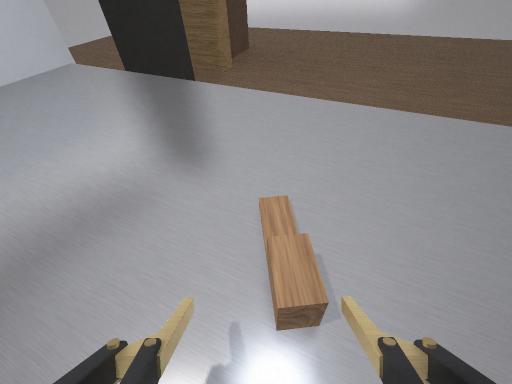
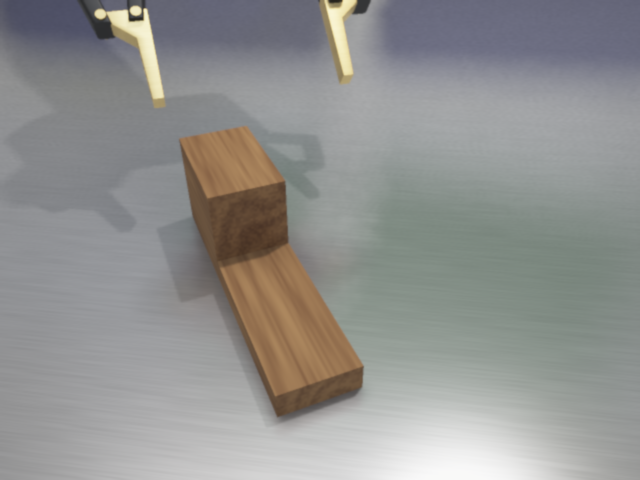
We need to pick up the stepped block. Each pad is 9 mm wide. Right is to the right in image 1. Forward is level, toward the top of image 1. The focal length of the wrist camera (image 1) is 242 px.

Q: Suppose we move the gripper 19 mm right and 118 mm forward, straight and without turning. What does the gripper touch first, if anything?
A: Nothing

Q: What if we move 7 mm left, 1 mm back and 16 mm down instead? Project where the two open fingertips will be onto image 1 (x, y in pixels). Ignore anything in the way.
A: (187, 317) and (324, 316)

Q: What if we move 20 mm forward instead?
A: (199, 272) and (333, 270)

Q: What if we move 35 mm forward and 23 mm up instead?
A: (196, 230) and (334, 228)

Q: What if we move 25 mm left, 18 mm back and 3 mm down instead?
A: (142, 343) and (301, 342)

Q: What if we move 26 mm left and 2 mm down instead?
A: (150, 307) and (295, 306)

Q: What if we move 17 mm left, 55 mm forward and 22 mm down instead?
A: (190, 245) and (295, 243)

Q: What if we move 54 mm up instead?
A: (164, 253) and (369, 250)

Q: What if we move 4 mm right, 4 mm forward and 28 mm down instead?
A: (209, 316) and (336, 315)
